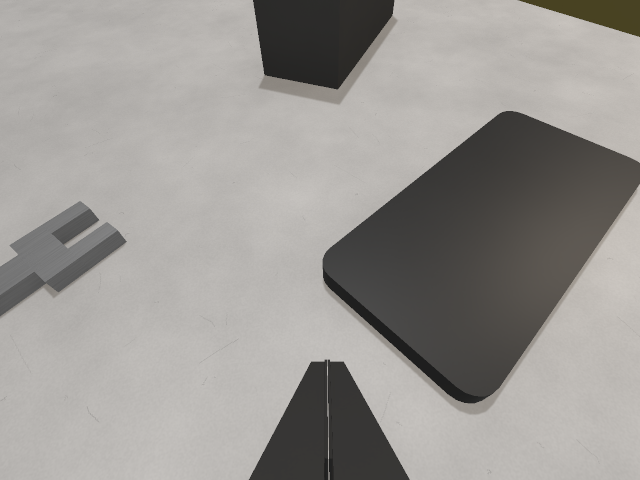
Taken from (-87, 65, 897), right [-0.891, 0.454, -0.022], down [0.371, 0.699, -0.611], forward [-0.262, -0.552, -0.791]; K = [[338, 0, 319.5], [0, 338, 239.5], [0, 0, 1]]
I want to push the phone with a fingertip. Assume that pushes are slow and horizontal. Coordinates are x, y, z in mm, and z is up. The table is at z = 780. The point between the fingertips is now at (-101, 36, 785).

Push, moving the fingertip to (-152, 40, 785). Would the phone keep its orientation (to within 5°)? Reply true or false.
false
